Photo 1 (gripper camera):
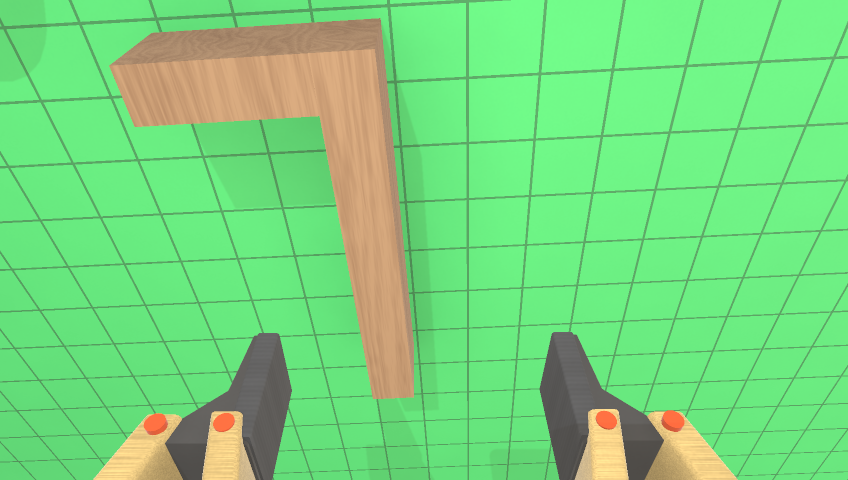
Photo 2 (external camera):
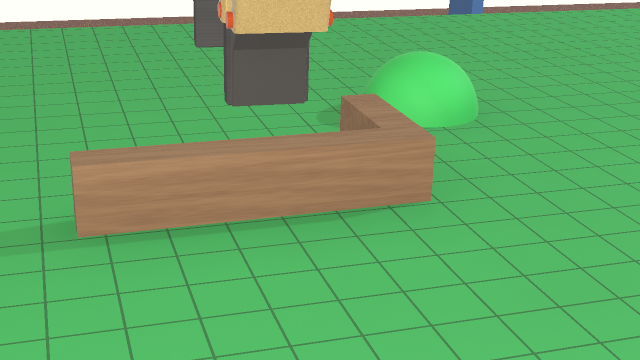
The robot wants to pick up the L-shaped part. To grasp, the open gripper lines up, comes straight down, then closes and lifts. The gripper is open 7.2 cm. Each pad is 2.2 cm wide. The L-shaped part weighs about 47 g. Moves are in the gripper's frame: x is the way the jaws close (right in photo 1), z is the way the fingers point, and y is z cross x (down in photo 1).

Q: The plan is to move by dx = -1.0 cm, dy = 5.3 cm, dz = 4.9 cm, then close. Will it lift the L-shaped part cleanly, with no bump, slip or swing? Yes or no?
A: Yes

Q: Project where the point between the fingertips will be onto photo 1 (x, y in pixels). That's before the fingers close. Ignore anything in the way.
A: (391, 352)

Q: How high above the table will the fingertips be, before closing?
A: 1.0 cm
